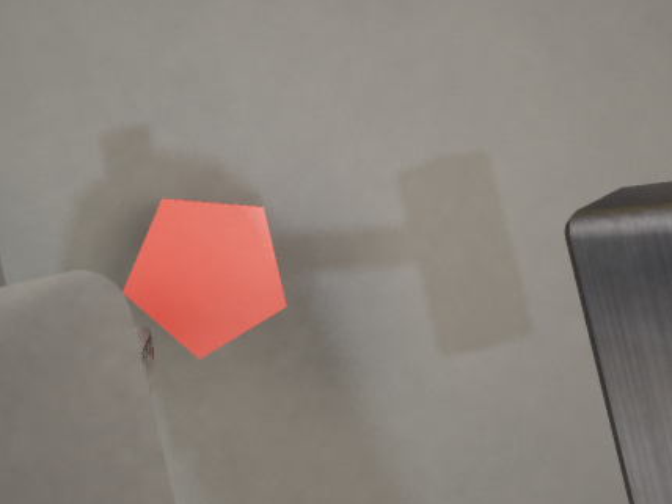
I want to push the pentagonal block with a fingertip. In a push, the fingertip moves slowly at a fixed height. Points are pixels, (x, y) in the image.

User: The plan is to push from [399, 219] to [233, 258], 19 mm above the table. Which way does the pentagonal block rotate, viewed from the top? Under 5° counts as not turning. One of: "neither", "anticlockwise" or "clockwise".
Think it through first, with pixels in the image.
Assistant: In the image, it goes mostly left.
The center of mass is at [209, 264].
The push's line passes through the center of mass.
Pushing left, through the center of mass, slides it with almost no turn.
Answer: neither
